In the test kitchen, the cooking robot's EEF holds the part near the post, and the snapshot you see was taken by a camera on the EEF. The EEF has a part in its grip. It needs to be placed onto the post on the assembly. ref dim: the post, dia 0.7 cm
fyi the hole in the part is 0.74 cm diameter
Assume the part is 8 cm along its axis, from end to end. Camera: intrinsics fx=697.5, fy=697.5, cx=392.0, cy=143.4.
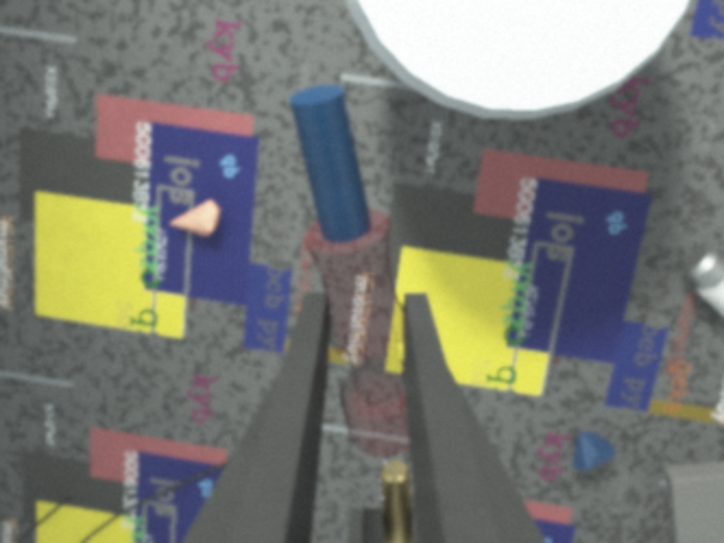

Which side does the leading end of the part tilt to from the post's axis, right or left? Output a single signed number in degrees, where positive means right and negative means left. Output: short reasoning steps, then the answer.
Leading end at [389, 424]
50 mm back along its center line: [347, 233]
If it were straight, that would be at [377, 219]
The difference has a component of 29.8 px left
At about 4.99 px/mm, that's 29.8 / 4.99 = 6.0 mm
Its tail end leans asin(6.0 / 50) = 7° that way, so its leading end points right
Final answer: +7

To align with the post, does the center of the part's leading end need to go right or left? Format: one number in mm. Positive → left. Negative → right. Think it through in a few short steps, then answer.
Leading end at [389, 424], post at [394, 468]
Gap along the axis ≈ 17.0 mm
Pushed straight on, it lands at [393, 485]
Its miss has a component of 2.6 px left
Scale that way ≈ 4.24 px/mm
Offset = 2.6 / 4.24 = 0.6 mm
Final answer: -0.6

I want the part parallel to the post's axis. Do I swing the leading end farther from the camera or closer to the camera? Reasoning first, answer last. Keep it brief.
If it were straight, the part would be seen about 51° from end-on
It's seen about 46° from end-on
Its tail end leans 51 - 46 = 5° closer to the camera, so its leading end points farther from the camera
Final answer: Closer

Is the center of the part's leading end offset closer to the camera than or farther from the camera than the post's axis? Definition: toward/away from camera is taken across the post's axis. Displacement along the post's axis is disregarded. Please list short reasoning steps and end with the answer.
Leading end at [389, 424], post at [394, 468]
Gap along the axis ≈ 17.0 mm
Pushed straight on, it lands at [393, 485]
Its miss has a component of 16.4 px closer to the camera
Scale that way ≈ 3.19 px/mm
Offset = 16.4 / 3.19 = 5.1 mm
Final answer: Closer
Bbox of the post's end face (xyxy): [383, 460, 406, 477]
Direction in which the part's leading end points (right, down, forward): [0.16, 0.91, 0.39]
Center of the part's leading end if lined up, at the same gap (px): [391, 409]
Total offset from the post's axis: 5.2 mm
